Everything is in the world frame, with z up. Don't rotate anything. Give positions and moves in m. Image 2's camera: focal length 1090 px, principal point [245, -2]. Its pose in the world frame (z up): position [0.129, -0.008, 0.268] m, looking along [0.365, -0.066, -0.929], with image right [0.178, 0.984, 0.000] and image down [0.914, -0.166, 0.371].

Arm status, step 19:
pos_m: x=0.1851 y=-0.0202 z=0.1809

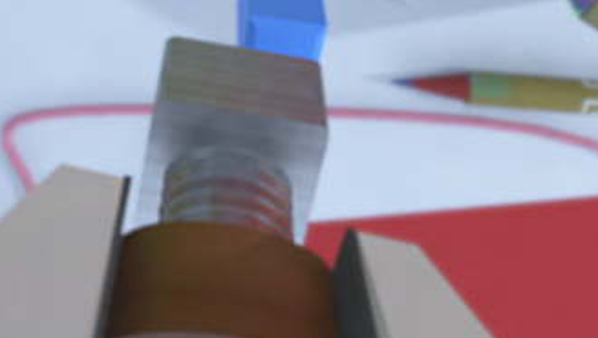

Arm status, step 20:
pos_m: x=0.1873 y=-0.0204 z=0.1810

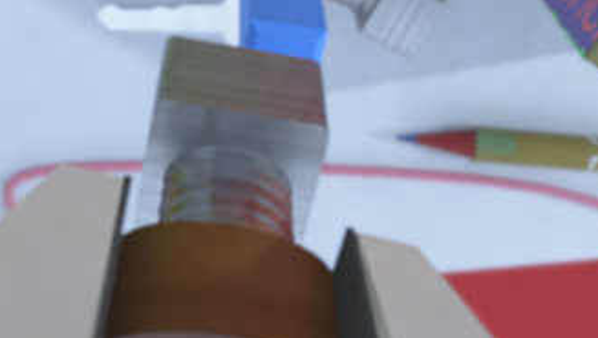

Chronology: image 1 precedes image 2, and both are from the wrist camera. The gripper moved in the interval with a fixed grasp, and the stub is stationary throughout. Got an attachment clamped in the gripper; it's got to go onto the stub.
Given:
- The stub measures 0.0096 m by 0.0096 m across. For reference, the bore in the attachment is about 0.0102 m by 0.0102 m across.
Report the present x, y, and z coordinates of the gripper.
x=0.1873 y=-0.0204 z=0.1810

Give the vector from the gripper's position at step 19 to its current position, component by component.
x=0.0022 y=-0.0002 z=0.0001
